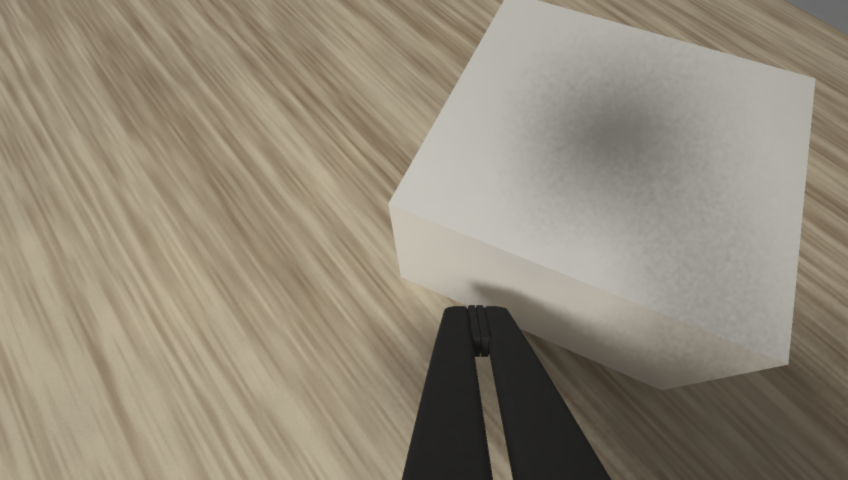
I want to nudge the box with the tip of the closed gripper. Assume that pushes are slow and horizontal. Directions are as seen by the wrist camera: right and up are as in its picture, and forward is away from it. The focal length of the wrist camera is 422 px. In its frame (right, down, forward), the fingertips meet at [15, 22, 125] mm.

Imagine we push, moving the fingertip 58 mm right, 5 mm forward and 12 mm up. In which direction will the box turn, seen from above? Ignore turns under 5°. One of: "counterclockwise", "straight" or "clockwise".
counterclockwise

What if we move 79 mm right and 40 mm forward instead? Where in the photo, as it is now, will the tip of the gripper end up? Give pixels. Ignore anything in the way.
[665, 295]

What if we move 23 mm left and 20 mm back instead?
[391, 327]
